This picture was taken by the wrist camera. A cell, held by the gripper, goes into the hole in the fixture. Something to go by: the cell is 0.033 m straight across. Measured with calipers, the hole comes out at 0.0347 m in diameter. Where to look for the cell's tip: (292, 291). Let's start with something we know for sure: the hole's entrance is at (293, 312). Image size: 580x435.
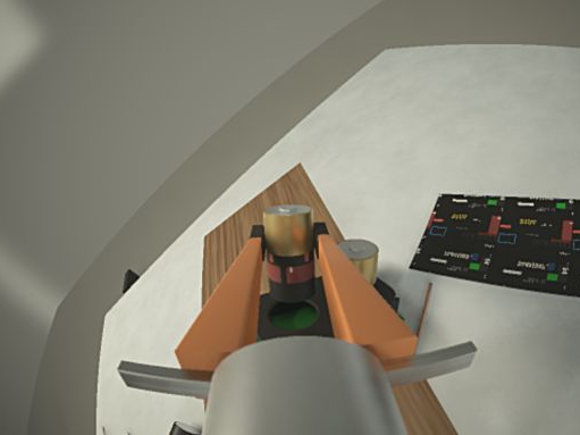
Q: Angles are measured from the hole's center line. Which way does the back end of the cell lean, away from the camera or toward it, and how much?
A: Away from the camera, 9 degrees.

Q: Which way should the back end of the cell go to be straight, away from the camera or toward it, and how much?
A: Toward the camera, 9 degrees.

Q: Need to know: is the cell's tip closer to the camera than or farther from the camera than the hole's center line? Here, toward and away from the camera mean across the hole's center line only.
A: farther

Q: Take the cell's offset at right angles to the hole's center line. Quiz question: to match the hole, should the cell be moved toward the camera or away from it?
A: Toward it

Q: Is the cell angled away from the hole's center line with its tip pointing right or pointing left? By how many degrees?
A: 0°

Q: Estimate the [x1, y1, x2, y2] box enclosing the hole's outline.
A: [269, 298, 317, 328]

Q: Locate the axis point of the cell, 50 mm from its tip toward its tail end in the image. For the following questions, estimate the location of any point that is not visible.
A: (288, 225)

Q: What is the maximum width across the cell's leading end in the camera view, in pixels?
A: 46 px

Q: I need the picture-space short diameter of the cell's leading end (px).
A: 21 px

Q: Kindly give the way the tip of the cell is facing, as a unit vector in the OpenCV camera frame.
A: [0.03, 0.99, 0.13]

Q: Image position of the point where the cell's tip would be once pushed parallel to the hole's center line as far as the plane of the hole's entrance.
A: (293, 305)
